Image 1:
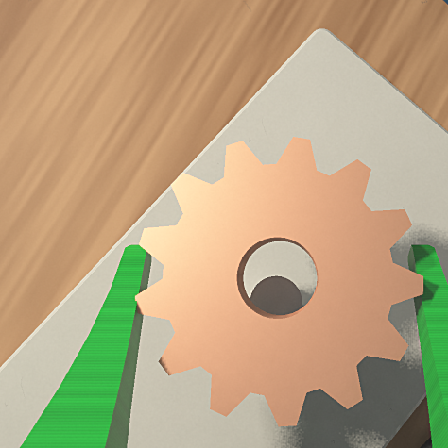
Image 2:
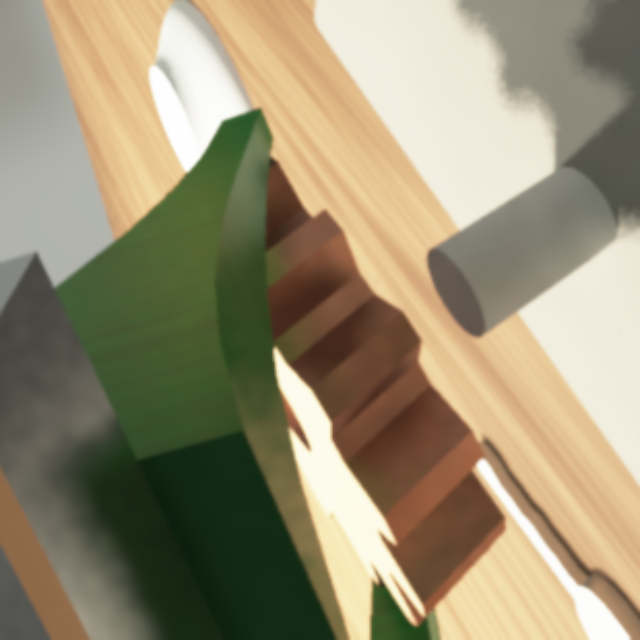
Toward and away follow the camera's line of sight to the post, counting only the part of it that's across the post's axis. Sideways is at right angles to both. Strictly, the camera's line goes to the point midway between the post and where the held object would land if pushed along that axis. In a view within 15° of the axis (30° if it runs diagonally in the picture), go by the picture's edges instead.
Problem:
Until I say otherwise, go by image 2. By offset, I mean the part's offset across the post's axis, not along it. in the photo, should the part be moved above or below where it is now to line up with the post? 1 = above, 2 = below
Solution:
2

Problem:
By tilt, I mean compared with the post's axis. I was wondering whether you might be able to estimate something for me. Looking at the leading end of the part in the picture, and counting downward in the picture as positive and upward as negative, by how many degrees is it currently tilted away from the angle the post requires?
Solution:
-6°

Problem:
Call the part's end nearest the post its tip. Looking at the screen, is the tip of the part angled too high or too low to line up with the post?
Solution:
Too high

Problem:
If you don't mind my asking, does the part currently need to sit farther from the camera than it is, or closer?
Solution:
closer

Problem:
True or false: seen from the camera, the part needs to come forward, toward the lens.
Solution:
True

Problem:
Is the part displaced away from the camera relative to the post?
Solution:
Yes
